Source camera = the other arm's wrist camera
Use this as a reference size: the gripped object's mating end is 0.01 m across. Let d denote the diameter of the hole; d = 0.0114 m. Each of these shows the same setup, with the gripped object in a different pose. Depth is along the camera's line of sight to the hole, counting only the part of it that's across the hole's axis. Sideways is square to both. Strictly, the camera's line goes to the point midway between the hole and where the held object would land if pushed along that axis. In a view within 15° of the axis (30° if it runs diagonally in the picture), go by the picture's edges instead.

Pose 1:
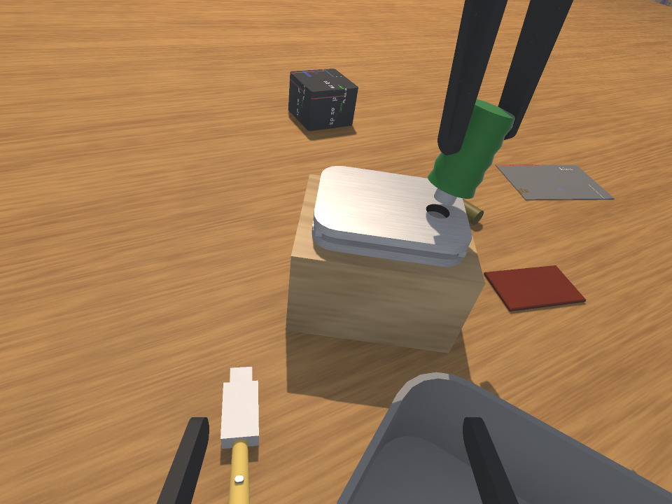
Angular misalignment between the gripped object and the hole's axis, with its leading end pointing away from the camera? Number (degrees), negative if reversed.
-11
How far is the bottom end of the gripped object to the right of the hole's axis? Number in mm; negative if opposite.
1
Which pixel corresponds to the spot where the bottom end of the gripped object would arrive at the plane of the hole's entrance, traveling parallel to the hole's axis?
(440, 209)
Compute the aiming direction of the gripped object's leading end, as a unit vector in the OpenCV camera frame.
[-0.29, 0.79, 0.54]

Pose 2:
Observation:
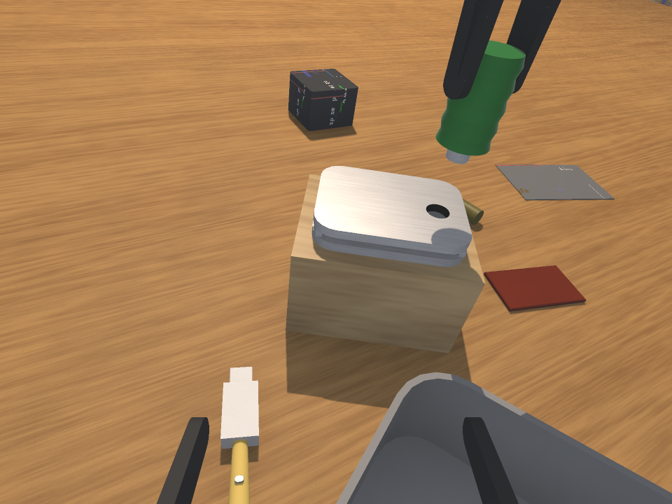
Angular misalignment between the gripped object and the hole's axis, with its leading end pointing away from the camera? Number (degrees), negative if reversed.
0
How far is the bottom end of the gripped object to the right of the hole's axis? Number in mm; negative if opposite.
0
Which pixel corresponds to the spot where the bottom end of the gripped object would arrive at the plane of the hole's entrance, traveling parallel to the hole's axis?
(437, 211)
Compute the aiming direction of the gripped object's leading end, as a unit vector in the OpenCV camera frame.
[-0.12, 0.74, 0.66]

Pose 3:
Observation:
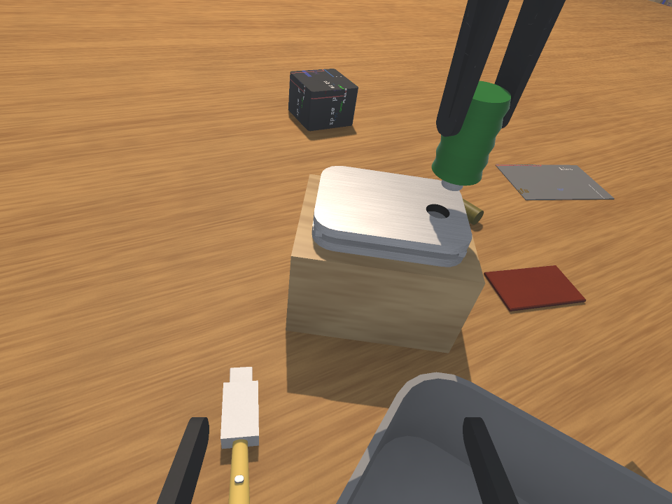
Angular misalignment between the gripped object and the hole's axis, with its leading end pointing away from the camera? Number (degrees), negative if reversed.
2
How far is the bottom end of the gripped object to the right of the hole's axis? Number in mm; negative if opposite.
2
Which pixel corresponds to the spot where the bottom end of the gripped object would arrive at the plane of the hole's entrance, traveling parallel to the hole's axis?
(444, 206)
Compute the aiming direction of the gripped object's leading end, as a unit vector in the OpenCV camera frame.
[-0.08, 0.72, 0.69]

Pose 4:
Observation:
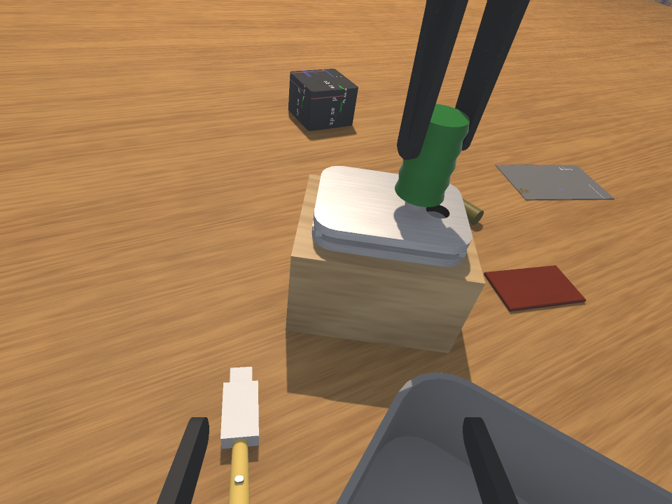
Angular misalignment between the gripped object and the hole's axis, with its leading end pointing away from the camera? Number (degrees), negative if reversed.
0
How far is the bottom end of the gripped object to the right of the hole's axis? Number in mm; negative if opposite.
-11
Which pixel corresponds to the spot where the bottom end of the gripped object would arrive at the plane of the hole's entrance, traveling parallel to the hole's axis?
(413, 210)
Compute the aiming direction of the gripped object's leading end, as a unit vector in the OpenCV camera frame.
[-0.12, 0.74, 0.66]

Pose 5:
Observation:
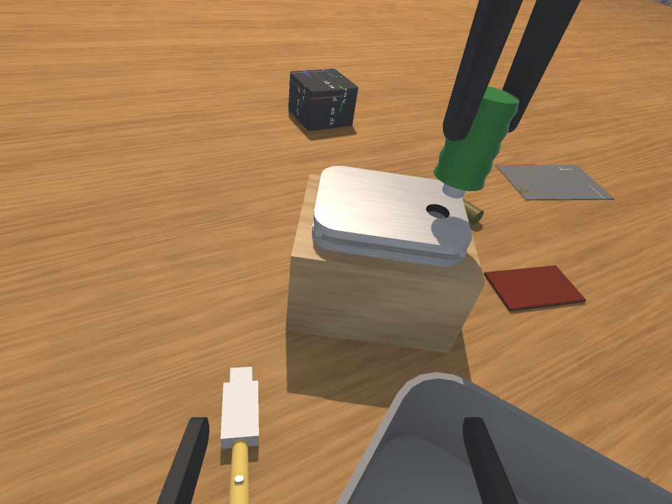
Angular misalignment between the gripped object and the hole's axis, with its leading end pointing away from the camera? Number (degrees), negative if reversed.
-5
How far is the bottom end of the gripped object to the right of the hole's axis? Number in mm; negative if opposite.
3
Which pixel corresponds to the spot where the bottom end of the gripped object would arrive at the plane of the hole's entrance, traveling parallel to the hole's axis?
(444, 215)
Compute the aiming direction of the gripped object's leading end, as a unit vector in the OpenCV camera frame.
[-0.17, 0.78, 0.60]

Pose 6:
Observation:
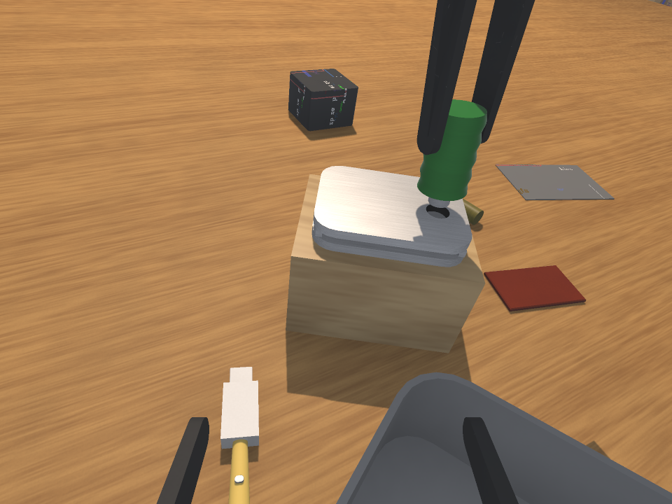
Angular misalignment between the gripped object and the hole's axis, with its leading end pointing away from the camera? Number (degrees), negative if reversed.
-2
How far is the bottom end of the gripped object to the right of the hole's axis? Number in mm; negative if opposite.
-1
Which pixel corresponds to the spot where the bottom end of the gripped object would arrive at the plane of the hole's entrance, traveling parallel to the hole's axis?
(436, 209)
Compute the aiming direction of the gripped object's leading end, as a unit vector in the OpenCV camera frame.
[-0.04, 0.78, 0.62]
